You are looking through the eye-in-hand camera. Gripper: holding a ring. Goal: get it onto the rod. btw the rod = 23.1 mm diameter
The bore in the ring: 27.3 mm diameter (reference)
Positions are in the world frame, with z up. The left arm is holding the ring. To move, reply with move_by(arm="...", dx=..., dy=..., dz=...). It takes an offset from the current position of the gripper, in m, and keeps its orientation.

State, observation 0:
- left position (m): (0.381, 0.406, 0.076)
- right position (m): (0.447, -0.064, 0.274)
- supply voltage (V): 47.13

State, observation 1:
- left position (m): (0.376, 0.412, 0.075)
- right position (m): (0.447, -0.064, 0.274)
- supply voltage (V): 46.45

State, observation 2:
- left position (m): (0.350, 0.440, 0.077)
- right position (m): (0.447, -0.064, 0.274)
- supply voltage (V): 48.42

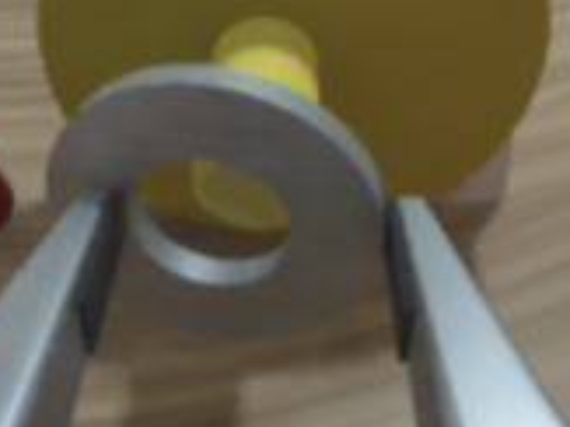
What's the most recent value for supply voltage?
48.42 V
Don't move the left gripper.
move_by(arm="left", dx=0.000, dy=0.000, dz=0.000)
